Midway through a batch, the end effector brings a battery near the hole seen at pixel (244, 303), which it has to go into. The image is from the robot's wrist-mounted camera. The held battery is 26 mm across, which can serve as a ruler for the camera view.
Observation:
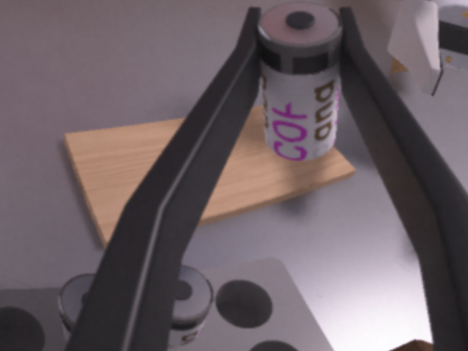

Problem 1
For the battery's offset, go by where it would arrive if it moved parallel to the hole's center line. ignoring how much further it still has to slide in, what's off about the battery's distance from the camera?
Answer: it's too far
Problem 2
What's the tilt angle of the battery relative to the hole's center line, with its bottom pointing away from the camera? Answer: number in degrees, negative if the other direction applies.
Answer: 11
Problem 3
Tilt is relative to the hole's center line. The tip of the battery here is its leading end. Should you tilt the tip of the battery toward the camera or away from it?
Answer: toward
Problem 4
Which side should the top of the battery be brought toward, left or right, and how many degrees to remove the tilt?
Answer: Right, 15°
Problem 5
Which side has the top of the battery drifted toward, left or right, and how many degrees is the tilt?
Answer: Left, 15°
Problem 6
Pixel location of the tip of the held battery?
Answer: x=300, y=135
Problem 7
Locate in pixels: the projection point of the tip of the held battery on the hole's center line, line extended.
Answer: x=304, y=183
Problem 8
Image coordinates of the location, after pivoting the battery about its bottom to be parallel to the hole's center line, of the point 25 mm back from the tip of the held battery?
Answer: x=322, y=82
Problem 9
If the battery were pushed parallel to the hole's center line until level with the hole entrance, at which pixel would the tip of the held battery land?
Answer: x=245, y=260
